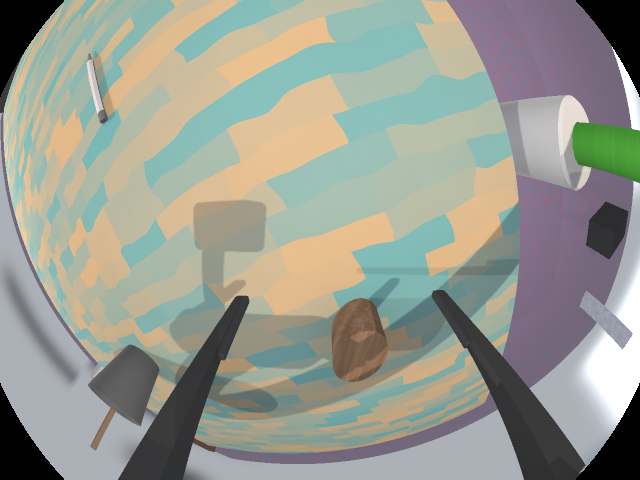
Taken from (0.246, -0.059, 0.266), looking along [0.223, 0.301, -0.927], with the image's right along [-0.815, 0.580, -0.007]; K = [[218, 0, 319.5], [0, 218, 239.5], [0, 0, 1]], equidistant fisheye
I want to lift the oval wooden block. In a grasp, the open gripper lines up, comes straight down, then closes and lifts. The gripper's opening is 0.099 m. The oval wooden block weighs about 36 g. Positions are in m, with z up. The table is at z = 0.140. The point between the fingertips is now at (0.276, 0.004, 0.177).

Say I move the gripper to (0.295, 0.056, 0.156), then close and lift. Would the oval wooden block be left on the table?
No.

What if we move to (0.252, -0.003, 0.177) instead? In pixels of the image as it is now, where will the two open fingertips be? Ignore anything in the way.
(273, 268) and (463, 261)

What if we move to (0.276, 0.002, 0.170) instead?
(250, 288) and (426, 284)

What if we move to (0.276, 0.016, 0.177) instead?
(264, 313) and (437, 305)

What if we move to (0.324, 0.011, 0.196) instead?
(198, 356) and (369, 366)

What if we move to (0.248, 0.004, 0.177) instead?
(290, 274) and (471, 266)

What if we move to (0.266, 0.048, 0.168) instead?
(315, 329) and (455, 316)

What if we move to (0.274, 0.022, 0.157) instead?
(279, 297) and (429, 291)
